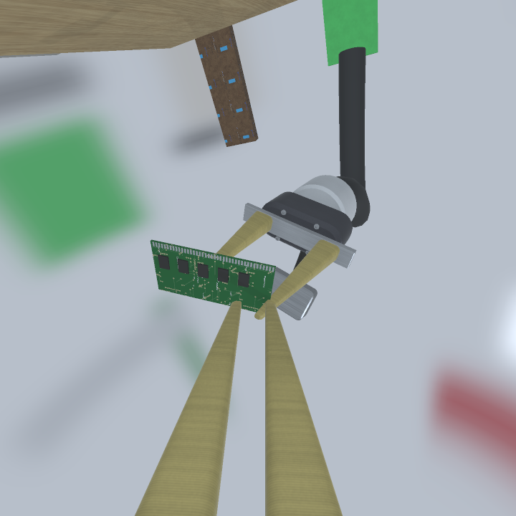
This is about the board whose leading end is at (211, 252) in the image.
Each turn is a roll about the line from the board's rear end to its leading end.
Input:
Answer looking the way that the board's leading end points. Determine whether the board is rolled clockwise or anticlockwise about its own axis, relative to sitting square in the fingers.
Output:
Clockwise
